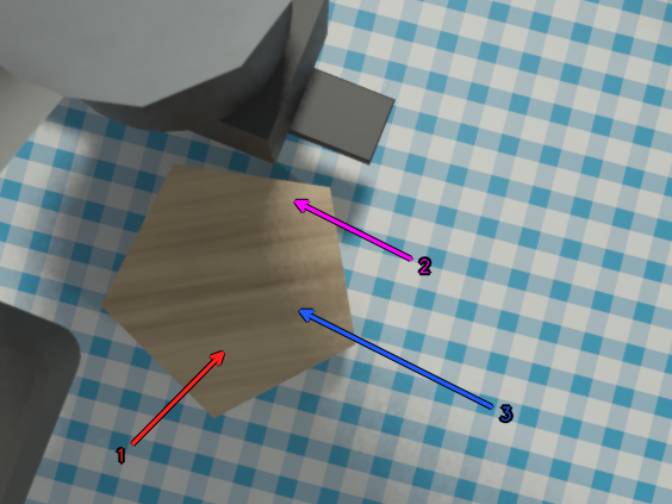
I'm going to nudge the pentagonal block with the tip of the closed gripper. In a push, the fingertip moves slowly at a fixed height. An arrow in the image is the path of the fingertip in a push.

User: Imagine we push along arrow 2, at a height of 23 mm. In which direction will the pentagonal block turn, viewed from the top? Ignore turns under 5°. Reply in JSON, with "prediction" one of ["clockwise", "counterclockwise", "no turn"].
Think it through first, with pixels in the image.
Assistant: The push goes from [410, 258] to [296, 201].
In the image, it goes mostly left.
The center of mass is at [240, 284].
The push's line passes above the center of mass.
Pushing left, above the center of mass, turns it counterclockwise.
Answer: {"prediction": "counterclockwise"}
